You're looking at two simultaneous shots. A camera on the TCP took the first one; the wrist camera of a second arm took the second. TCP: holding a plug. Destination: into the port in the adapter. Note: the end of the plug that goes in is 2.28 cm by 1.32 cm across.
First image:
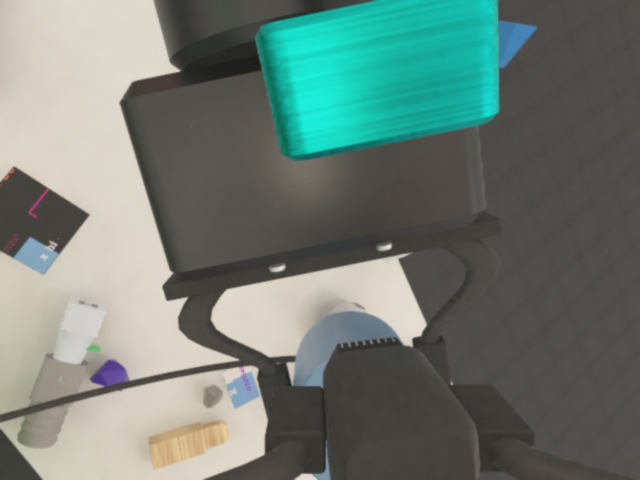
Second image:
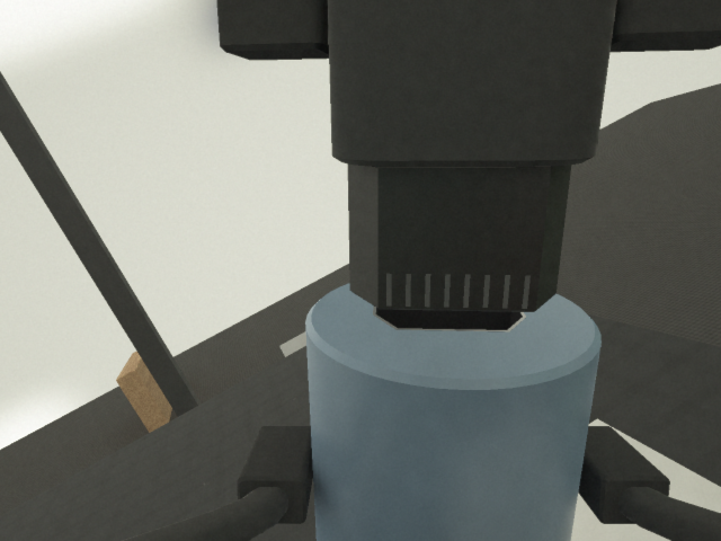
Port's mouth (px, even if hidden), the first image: (365, 423)
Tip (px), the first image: (369, 363)
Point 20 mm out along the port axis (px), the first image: (374, 460)
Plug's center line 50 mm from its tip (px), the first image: (407, 468)
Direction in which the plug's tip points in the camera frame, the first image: [-0.02, -0.10, 0.99]
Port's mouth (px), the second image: (447, 312)
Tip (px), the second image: (450, 290)
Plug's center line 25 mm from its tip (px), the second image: (461, 50)
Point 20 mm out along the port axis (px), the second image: (453, 189)
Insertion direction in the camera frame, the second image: [0.01, 0.95, 0.33]
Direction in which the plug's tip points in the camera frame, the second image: [0.01, 0.95, 0.33]
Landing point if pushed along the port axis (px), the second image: (445, 382)
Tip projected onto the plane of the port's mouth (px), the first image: (364, 349)
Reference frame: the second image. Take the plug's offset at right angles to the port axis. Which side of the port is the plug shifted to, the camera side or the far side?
The camera side, 23 mm.
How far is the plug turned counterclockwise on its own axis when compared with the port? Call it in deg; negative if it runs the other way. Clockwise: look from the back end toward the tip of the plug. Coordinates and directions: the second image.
-1
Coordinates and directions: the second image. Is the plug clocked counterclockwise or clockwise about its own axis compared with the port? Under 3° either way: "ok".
ok
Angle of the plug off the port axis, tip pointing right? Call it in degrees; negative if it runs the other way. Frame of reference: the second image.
0
